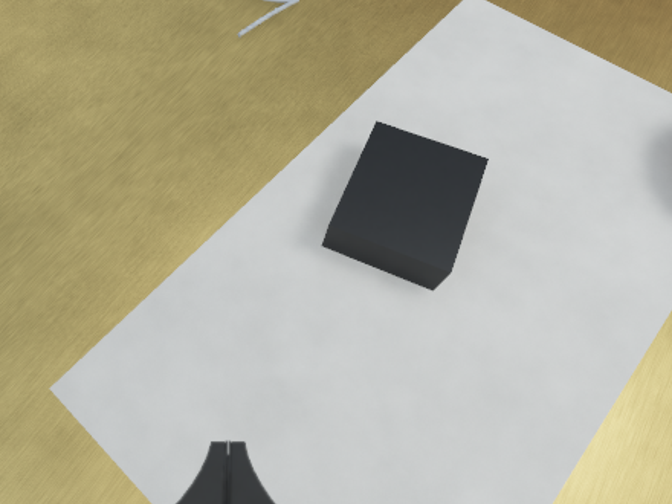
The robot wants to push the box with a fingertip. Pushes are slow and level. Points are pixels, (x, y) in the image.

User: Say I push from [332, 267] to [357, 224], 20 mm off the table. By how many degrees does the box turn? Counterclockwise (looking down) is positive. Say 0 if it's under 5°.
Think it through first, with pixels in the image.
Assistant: In the image, it goes mostly up.
The center of mass is at [403, 203]. Projected to the push's height, it's at [406, 199].
The push's line passes left of the center of mass.
Pushing up, left of the center of mass, turns it clockwise.
Answer: -6
